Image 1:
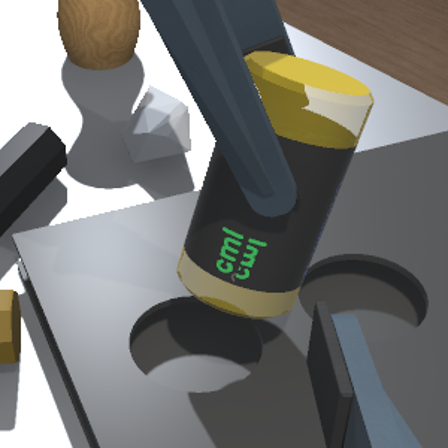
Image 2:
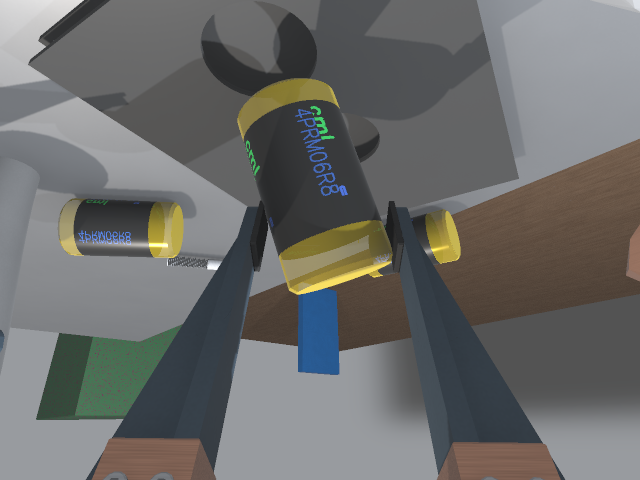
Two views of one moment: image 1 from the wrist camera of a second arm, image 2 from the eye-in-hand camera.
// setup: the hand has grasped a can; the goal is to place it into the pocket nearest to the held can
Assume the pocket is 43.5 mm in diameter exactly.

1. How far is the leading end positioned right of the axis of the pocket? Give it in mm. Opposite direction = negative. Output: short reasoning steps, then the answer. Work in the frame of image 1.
Leading end at (233, 289), pocket at (195, 341)
Gap along the axis ≈ 16.0 mm
Pushed straight in, it lands at (230, 325)
Its miss has a component of 33.7 px right
Scale that way ≈ 3.07 px/mm
Offset = 33.7 / 3.07 = 11.0 mm
Answer: 11.0
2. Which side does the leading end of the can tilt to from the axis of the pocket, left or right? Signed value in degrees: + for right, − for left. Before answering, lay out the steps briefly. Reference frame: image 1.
Leading end at (233, 289)
50 mm back along its center line: (286, 139)
If it were straight, that would be at (244, 154)
The difference has a component of 42.7 px right
At about 3.6 px/mm, that's 42.7 / 3.6 = 11.9 mm
Its rear end leans asin(11.9 / 50) = 14° that way, so its leading end points left
Answer: -14
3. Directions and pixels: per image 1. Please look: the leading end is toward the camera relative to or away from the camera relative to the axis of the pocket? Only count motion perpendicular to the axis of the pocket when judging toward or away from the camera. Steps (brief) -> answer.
Image 1: leading end at (233, 289), pocket at (195, 341)
Image 2: leading end at (285, 107), pocket at (259, 55)
Let g be the gap along the axis, d the offset away from image 1's camera, and s the offset to the right in image 1
s ≈ 11.0 mm
In image 1 it looks 16.9 mm out along the axis: 0.69 g + 0.72 d - 0.02 s = 16.9
In image 2 it looks 10.9 mm across the axis (right is positive): 0.96 d + 0.27 s = 10.9
Solving: g = 16.2 mm, d = 8.3 mm
Answer: away
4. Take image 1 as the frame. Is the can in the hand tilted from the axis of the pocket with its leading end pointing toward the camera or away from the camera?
toward
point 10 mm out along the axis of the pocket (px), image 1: (196, 319)
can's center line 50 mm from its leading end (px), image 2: (326, 227)
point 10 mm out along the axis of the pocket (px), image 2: (258, 74)
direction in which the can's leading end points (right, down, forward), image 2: [-0.31, -0.93, 0.22]
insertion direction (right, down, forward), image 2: [-0.02, -0.90, 0.44]
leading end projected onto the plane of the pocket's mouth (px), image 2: (286, 76)
